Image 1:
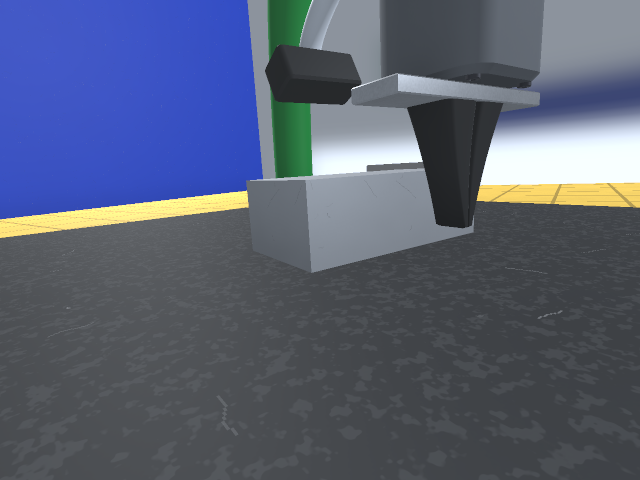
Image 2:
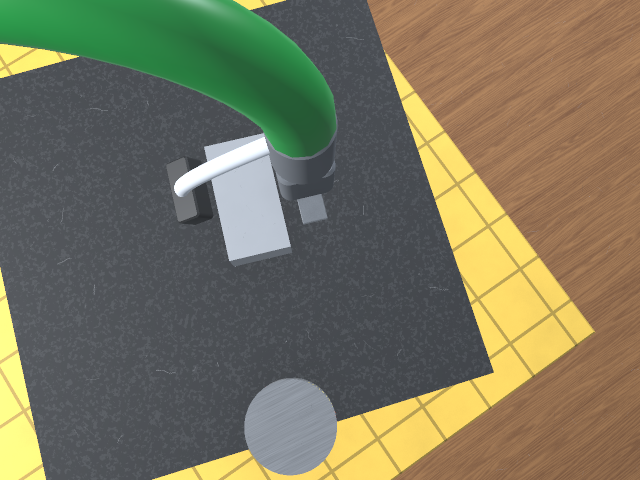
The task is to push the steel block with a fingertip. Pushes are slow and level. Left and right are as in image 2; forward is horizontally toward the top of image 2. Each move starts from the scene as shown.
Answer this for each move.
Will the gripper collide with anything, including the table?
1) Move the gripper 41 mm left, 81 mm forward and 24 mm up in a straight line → No
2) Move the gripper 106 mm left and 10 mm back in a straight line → Yes
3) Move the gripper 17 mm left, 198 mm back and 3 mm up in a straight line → Yes
